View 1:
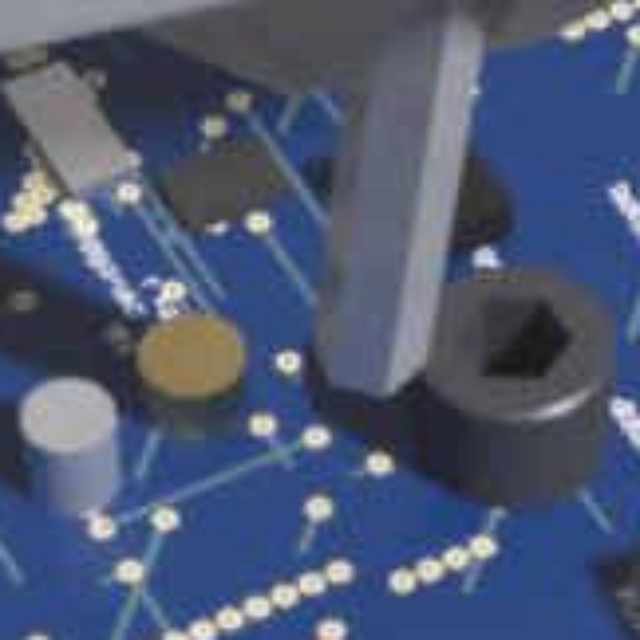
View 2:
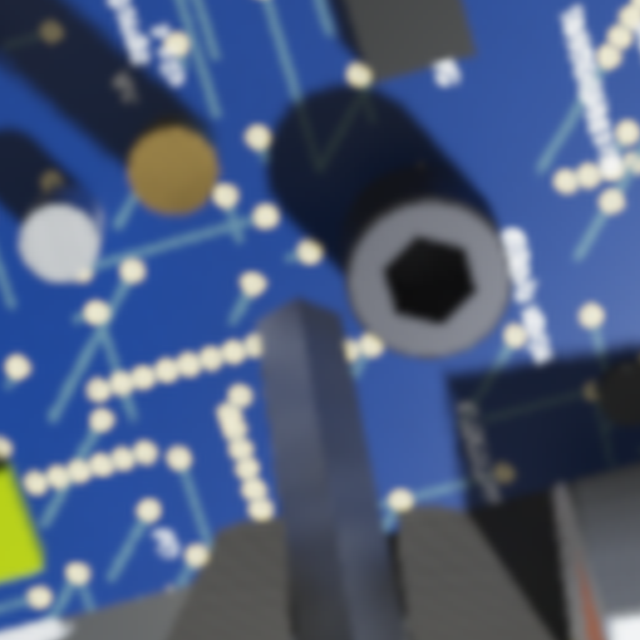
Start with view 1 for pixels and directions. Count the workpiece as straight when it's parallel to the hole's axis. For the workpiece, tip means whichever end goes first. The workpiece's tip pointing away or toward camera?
away

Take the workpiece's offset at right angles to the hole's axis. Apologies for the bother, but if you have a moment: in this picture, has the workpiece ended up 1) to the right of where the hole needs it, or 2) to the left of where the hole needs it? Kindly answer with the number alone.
2

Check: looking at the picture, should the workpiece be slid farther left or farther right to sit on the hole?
Farther right

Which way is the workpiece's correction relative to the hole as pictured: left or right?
Right

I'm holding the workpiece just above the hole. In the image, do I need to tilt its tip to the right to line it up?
Yes

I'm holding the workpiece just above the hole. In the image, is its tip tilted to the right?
No

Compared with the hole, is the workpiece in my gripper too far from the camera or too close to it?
It's too close to the camera.

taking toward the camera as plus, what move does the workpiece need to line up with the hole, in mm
-5.0 mm

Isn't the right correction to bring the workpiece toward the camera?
No

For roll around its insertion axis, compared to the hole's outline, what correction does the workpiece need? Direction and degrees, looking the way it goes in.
Counterclockwise 11°

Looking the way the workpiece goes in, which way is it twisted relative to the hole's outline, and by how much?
Clockwise, 11°

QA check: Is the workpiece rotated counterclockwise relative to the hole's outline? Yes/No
No
